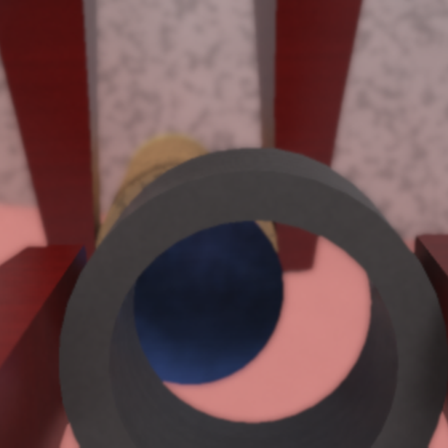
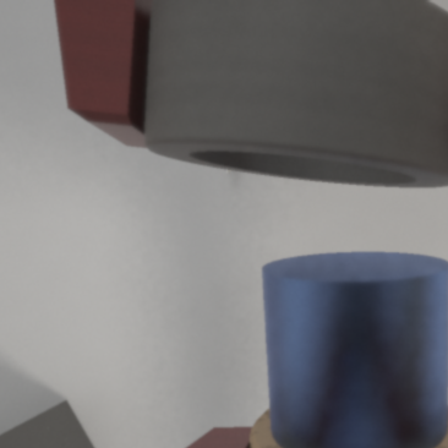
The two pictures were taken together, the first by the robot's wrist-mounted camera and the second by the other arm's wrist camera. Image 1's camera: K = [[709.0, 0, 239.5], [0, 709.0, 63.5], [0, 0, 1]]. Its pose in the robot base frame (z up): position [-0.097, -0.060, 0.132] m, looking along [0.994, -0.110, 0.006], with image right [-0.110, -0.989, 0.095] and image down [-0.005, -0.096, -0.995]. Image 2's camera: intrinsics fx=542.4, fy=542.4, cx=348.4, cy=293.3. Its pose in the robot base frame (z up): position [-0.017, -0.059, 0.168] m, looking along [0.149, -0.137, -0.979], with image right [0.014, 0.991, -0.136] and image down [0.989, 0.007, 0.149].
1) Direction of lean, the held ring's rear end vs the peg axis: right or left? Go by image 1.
left
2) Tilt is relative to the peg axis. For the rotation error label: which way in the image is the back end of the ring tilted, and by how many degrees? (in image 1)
Left, 7°
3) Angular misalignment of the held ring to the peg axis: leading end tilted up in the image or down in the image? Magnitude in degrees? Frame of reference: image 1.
5 degrees up
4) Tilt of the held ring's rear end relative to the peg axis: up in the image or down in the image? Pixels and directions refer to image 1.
down
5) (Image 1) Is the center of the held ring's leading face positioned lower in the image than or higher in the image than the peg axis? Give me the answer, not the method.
higher
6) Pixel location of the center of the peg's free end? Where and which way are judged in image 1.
(194, 292)
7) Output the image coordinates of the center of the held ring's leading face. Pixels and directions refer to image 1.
(251, 305)
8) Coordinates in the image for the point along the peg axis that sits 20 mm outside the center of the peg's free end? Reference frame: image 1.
(206, 348)
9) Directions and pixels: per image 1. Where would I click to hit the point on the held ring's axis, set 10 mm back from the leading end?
(252, 345)
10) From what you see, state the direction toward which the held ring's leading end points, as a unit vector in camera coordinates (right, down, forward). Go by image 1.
[0.00, -0.03, 1.00]
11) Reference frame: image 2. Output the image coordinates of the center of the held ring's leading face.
(305, 169)
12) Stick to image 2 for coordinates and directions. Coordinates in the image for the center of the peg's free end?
(356, 264)
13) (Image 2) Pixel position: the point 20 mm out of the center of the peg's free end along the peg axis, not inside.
(352, 86)
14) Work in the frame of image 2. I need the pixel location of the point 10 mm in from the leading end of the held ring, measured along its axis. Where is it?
(313, 78)
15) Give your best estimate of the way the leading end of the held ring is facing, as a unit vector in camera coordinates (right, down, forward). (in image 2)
[-0.10, 0.99, 0.13]
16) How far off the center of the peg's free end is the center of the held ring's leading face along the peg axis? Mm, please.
11.1 mm
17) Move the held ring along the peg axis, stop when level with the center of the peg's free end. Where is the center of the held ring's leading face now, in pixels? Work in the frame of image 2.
(309, 266)
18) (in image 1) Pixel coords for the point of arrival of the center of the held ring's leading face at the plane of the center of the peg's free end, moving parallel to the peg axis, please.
(239, 279)
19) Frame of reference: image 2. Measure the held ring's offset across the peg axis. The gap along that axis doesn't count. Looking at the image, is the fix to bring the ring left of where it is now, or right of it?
The fix is to bring it right.
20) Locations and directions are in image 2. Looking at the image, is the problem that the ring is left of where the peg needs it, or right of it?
It's left of it.
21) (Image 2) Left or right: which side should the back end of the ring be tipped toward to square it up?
Left
